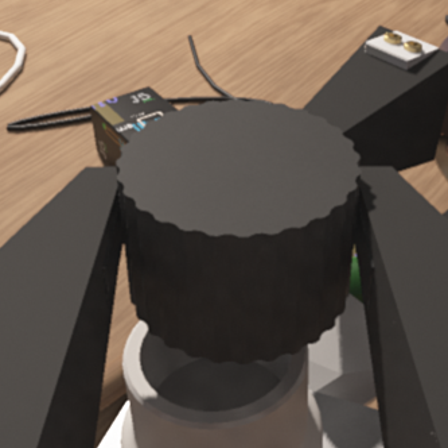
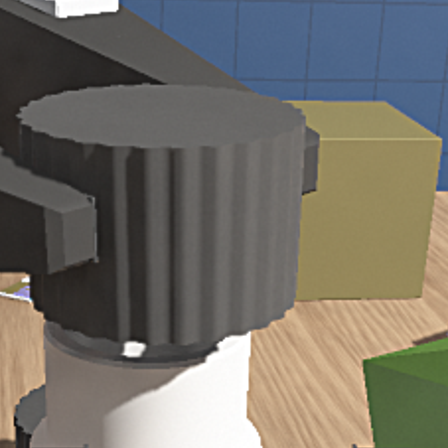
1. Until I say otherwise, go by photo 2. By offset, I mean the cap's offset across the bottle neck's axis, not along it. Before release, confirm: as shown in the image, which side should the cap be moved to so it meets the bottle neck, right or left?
Left
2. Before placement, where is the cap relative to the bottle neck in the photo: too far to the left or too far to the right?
It's too far to the right.
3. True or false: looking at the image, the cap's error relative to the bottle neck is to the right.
True
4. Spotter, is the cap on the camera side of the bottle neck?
Yes
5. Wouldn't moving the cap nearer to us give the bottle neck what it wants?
No
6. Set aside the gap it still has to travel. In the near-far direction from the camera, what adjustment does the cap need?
Move it farther from the camera.
